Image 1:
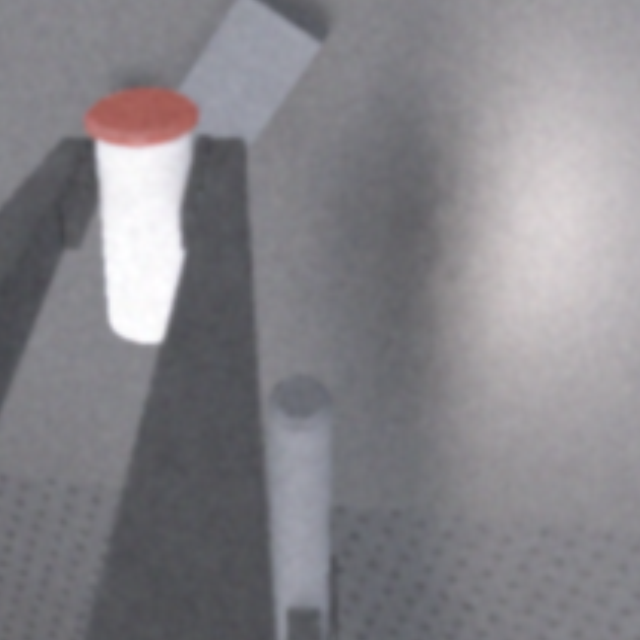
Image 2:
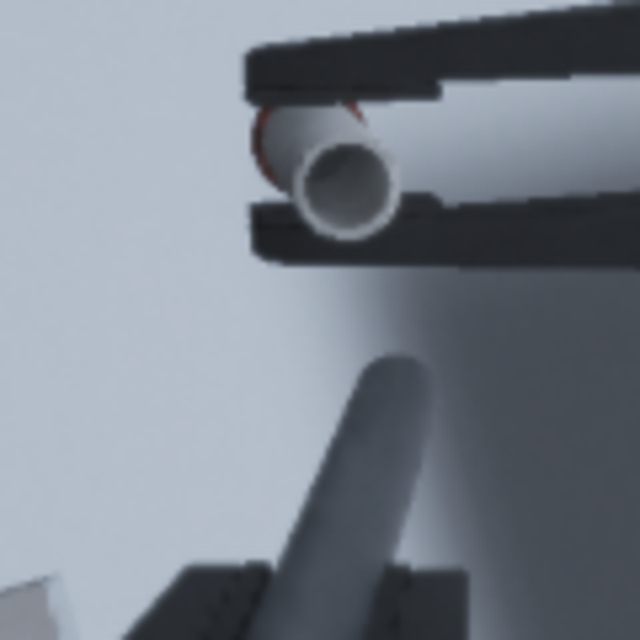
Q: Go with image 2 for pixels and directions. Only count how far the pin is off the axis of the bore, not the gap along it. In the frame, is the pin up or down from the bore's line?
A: It's down from the line in the frame.

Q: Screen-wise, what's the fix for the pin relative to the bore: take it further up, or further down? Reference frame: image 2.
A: Take it further up on the screen.

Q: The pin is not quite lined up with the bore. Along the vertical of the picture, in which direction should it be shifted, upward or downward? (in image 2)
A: Upward

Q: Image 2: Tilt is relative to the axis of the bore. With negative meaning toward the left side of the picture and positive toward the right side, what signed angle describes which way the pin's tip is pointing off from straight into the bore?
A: +17°

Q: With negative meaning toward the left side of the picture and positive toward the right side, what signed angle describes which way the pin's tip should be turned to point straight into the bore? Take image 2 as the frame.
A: -17°

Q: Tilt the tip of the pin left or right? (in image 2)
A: Left

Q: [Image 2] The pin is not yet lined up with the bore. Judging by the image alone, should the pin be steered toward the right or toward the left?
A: Toward the left
